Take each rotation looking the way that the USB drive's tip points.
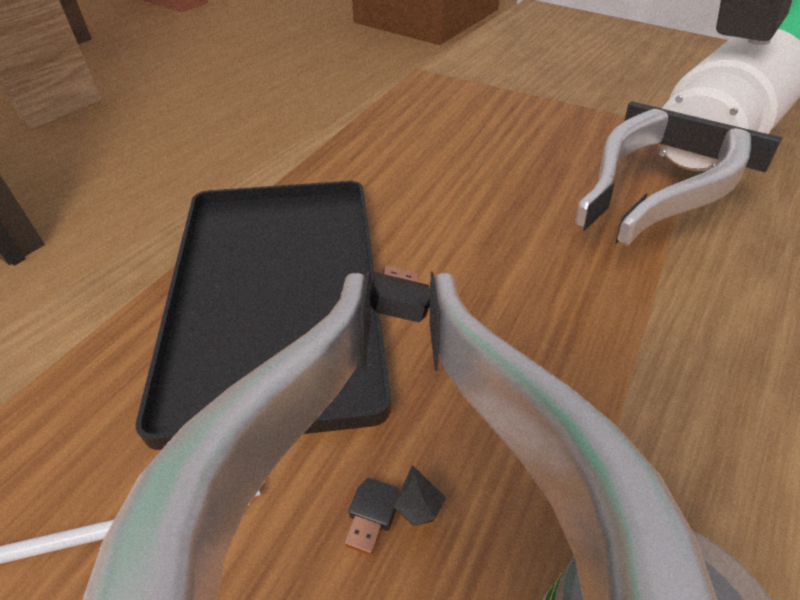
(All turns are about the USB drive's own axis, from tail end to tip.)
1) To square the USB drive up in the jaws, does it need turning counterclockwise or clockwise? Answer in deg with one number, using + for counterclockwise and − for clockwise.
+14
